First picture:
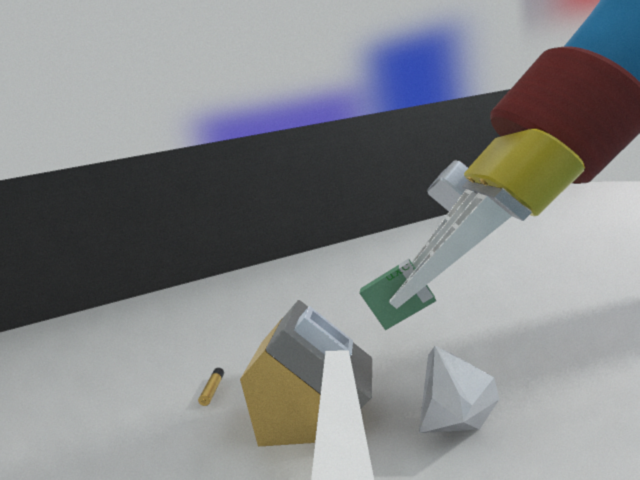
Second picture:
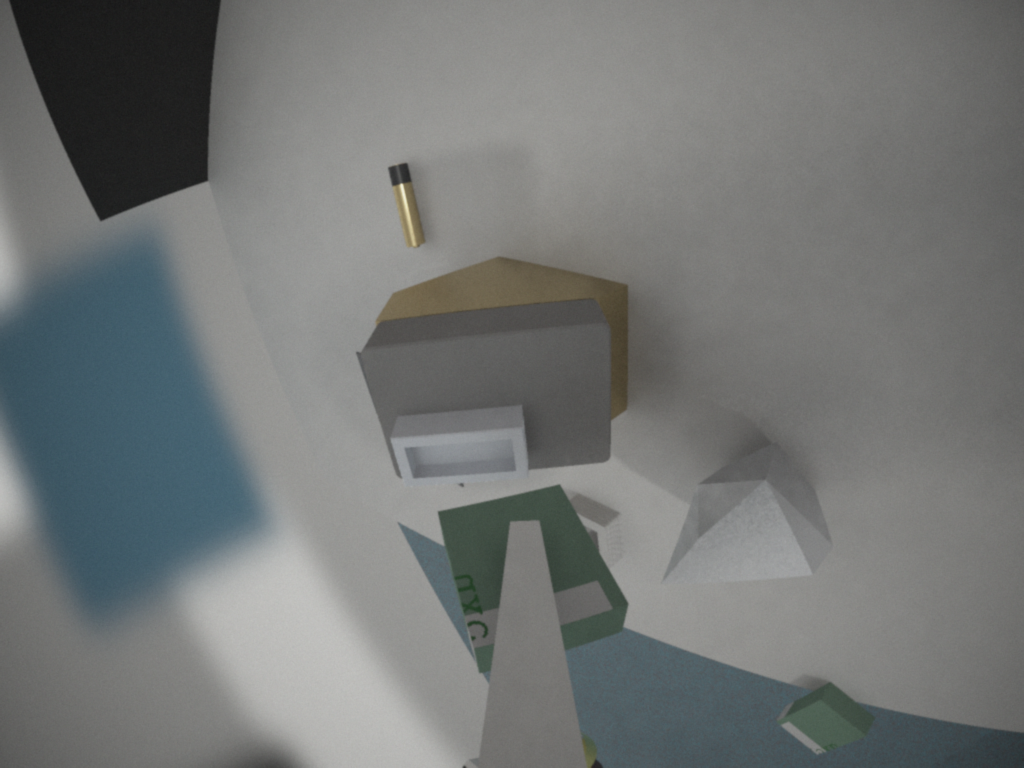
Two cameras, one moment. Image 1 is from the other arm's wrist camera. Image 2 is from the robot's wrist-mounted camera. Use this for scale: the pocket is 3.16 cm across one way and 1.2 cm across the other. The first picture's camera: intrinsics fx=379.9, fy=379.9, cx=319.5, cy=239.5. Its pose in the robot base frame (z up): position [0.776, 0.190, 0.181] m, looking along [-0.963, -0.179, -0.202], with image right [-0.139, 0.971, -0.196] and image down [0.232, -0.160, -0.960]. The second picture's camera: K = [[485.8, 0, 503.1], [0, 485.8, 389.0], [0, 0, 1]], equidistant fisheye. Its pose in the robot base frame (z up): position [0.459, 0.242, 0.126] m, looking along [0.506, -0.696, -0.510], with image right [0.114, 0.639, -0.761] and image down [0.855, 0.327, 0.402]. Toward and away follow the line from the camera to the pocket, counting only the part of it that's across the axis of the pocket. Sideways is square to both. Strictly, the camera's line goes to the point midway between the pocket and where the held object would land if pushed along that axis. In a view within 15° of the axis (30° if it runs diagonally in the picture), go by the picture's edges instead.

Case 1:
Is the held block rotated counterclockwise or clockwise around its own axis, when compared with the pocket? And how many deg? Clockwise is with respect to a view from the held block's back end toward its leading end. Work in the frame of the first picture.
Clockwise, 4°
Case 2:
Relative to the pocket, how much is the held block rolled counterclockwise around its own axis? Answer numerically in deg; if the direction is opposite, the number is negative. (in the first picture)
-4
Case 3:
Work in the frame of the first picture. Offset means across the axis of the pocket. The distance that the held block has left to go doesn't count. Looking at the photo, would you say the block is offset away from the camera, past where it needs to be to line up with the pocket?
Yes
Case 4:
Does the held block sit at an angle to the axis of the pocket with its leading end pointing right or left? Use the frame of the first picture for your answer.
Left
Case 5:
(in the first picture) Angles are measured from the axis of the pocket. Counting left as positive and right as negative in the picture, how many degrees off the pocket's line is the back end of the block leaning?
-15°
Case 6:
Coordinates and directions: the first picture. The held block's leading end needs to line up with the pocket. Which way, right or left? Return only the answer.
Left
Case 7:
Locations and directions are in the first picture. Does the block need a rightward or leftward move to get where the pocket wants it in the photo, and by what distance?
Leftward, 11.3 mm
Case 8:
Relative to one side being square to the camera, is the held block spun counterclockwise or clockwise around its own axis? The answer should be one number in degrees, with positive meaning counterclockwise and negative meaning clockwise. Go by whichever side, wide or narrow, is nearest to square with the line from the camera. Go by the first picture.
16
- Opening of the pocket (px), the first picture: [330, 329]
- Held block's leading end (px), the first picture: [372, 309]
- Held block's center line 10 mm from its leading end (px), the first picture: [385, 301]
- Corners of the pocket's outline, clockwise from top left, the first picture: [312, 310], [349, 339], [348, 348], [309, 318]
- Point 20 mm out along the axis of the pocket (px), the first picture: [349, 308]
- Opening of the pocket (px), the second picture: [460, 459]
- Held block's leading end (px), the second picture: [501, 513]
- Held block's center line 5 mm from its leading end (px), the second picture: [506, 527]
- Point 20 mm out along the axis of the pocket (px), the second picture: [454, 507]
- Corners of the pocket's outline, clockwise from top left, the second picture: [404, 447], [512, 438], [516, 471], [413, 478]
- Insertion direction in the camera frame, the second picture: [0.01, -0.51, 0.86]
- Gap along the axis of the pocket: 27.8 mm
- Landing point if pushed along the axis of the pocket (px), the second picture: [502, 443]
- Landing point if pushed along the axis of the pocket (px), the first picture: [345, 337]
